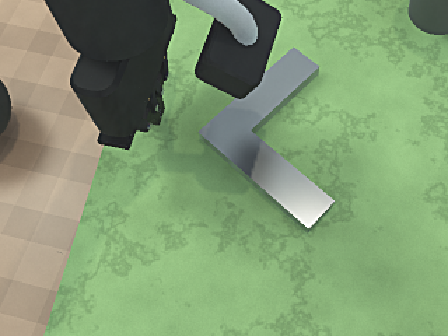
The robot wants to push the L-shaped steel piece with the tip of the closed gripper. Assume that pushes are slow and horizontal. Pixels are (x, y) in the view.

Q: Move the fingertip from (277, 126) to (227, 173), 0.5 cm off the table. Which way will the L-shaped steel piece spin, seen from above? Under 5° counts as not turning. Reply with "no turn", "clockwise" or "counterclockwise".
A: no turn
